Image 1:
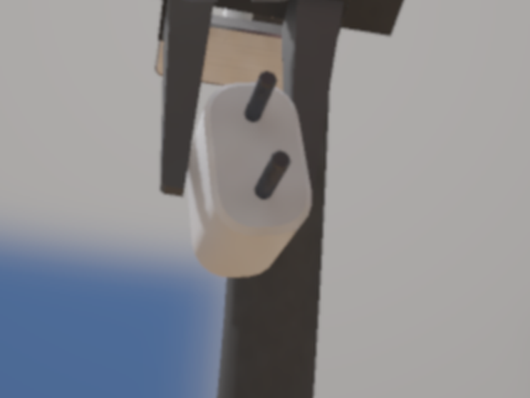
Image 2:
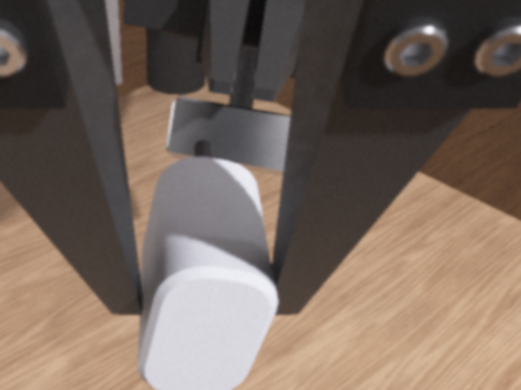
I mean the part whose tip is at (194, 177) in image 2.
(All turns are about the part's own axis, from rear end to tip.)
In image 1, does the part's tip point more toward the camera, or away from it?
toward
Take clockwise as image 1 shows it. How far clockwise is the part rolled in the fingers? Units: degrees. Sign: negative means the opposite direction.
-13
